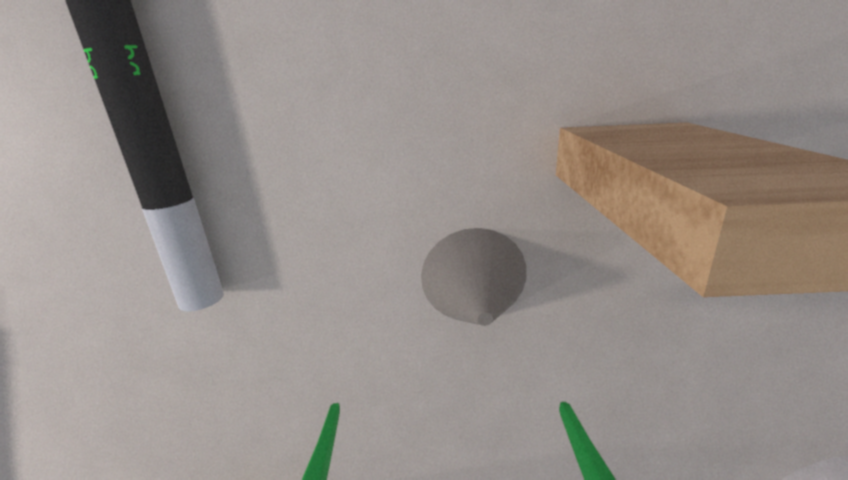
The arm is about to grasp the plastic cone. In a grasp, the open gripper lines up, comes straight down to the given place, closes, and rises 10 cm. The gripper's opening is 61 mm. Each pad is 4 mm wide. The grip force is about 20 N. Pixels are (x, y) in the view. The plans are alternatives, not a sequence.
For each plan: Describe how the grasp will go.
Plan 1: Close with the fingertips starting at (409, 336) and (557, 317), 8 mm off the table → The fingers miss it, and close on air.
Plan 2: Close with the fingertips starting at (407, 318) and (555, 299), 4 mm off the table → It slips out of the fingers as they lift.
